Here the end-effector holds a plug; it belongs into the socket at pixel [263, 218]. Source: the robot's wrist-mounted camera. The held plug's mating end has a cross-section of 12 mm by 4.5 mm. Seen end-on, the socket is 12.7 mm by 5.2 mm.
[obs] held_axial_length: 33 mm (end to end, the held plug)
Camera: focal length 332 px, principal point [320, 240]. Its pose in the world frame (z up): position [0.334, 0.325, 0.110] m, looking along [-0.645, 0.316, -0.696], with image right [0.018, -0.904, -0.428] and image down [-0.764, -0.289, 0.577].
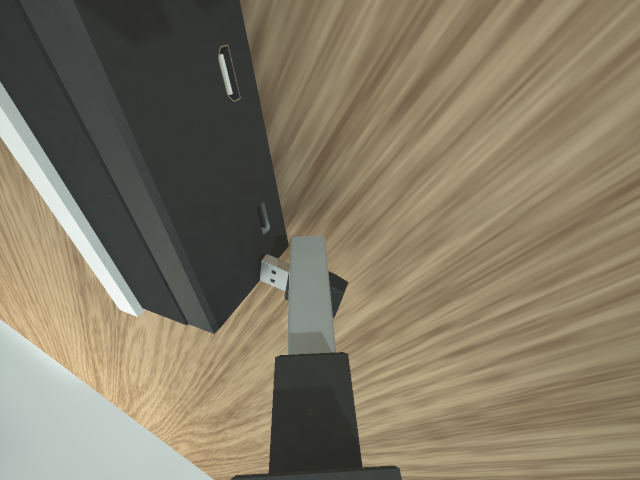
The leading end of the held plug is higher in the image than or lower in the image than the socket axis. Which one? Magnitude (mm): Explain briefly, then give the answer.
Tip at [262, 267], socket at [263, 218]
Gap along the axis ≈ 4.2 mm
Pushed straight in, it lands at [254, 264]
Its miss has a component of 47.0 px down in the image
Scale that way ≈ 2.5 px/mm
Offset = 47.0 / 2.5 = 18.8 mm
=> lower, 18.8 mm

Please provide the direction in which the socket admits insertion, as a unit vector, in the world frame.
[-0.13, 0.99, 0.00]

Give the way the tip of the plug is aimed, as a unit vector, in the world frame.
[0.18, 0.98, 0.08]

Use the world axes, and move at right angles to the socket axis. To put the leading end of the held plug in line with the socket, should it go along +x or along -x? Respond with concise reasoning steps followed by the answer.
Move down in the image ≈ -18.8 mm, along [-0.72, -0.10, 0.69]
Move farther from the camera ≈ -0.9 mm, along [-0.68, -0.09, -0.73]
x: -18.8 × -0.72 + -0.9 × -0.68 = 14.1 mm
=> +x

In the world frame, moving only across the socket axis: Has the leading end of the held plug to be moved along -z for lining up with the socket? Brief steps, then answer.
Move down in the image ≈ -18.8 mm, along [-0.72, -0.10, 0.69]
Move farther from the camera ≈ -0.9 mm, along [-0.68, -0.09, -0.73]
z: -18.8 × 0.69 + -0.9 × -0.73 = -12.3 mm
=> yes

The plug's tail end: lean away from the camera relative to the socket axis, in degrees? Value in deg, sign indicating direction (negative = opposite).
16

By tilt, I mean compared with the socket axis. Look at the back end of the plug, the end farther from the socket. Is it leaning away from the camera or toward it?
Away
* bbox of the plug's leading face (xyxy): [259, 253, 266, 280]
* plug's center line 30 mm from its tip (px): [332, 297]
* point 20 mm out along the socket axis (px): [307, 227]
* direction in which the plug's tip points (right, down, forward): [-0.92, -0.37, 0.14]
